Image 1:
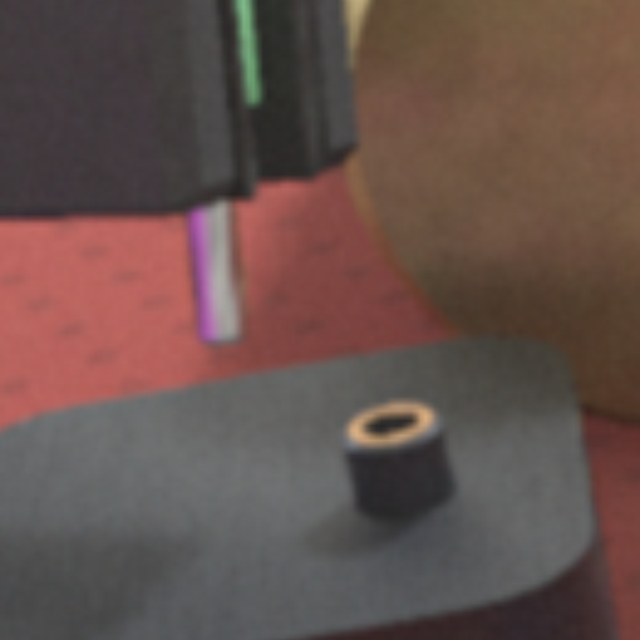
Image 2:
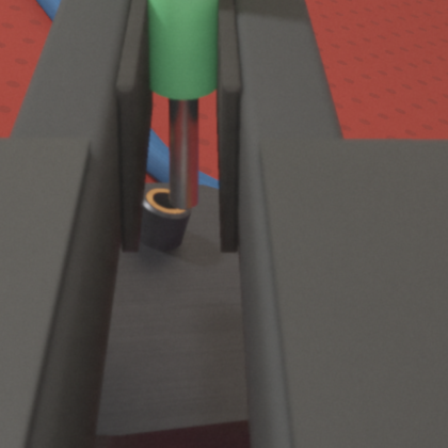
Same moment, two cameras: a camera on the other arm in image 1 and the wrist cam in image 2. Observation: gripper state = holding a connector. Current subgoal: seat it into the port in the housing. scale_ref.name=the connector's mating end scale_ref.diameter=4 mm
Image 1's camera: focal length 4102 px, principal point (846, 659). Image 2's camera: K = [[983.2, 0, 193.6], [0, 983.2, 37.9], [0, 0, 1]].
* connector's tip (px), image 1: (224, 342)
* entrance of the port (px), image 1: (390, 424)
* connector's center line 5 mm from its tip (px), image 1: (217, 277)
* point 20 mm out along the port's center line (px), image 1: (339, 179)
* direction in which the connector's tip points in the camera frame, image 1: [0.07, 0.97, 0.23]
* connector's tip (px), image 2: (184, 204)
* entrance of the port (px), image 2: (167, 200)
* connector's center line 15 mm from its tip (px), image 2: (183, 105)
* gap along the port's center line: 7.2 mm
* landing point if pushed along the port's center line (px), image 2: (170, 248)
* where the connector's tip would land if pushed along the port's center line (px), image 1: (244, 428)
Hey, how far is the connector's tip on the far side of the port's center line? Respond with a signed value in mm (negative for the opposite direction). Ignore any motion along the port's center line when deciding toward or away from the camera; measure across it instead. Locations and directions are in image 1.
5.0
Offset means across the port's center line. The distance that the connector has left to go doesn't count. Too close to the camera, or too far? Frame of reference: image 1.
Too far.
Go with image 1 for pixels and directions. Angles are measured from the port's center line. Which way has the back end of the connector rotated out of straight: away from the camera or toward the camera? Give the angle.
Away from the camera, 13.7°
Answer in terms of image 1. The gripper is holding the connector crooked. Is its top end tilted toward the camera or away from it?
away
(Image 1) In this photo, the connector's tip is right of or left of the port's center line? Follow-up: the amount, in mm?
10.9 mm left
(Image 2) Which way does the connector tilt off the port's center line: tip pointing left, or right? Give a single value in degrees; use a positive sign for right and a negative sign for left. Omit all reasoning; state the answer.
15.0
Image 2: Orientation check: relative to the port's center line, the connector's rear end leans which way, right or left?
left
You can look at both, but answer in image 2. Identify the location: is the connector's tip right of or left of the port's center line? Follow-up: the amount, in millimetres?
2.4 mm right
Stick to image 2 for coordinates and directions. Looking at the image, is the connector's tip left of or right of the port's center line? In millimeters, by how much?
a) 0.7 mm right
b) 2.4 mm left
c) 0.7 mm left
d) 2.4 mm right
d
